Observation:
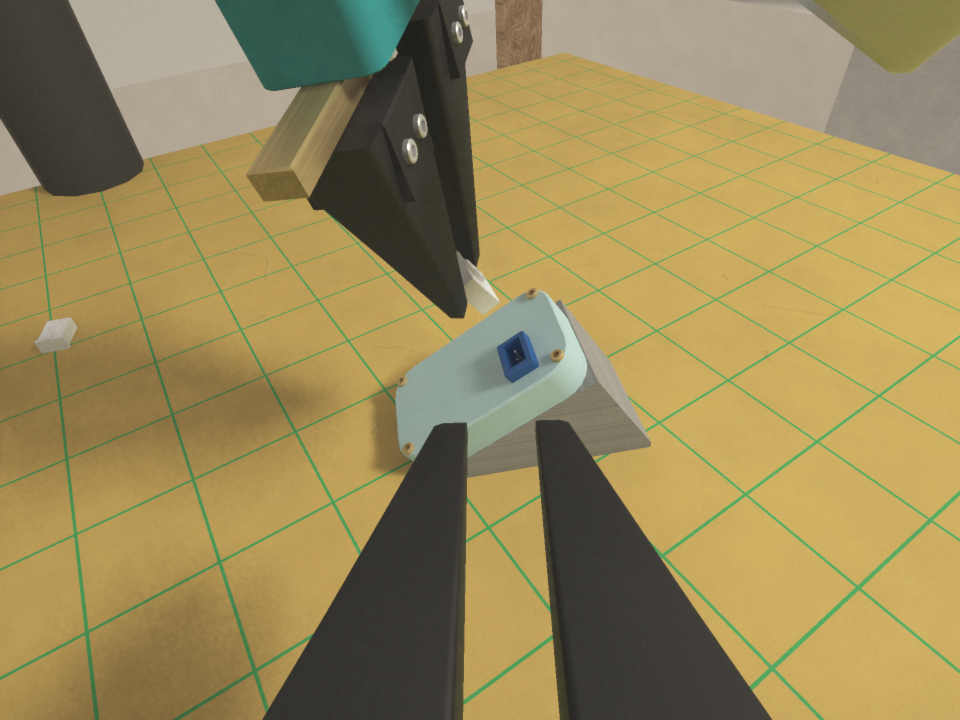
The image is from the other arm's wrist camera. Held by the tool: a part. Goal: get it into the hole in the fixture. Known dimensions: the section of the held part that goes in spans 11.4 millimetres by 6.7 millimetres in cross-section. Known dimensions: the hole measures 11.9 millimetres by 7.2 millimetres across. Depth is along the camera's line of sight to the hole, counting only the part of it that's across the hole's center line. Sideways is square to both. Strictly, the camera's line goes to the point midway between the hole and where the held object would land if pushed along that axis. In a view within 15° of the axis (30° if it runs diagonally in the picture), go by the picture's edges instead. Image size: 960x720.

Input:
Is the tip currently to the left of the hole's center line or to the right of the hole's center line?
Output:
Right
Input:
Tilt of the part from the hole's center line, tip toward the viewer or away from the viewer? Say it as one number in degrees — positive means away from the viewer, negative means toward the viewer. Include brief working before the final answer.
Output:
If it were straight, the part would be seen about 56° from end-on
It's seen about 39° from end-on
Its tail end leans 56 - 39 = 17° toward the viewer, so its tip points away from the viewer
So: 17
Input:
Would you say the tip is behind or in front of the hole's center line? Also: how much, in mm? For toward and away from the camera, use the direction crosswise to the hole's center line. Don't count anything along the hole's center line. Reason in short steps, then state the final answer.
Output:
Tip at (485, 296), hole at (513, 352)
Gap along the axis ≈ 25.0 mm
Pushed straight in, it lands at (525, 339)
Its miss has a component of 1.1 px away from the viewer
Scale that way ≈ 1.82 px/mm
Offset = 1.1 / 1.82 = 0.6 mm
So: 0.6 mm behind
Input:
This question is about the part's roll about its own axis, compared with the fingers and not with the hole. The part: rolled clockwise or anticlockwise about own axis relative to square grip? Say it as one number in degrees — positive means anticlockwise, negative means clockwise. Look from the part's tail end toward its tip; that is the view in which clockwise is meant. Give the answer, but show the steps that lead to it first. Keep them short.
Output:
Across its tip, its midline runs from (477, 303) to (493, 290)
Square in the fingers, that would run from (476, 298) to (494, 294)
So it's rolled about 30° anticlockwise
So: 30
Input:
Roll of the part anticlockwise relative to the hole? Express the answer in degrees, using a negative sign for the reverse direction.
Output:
5
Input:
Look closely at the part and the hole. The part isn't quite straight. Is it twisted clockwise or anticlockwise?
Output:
anticlockwise
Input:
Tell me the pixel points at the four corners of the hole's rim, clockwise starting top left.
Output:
(502, 347), (518, 336), (526, 358), (508, 369)
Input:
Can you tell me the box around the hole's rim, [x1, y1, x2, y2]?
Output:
[502, 336, 526, 369]
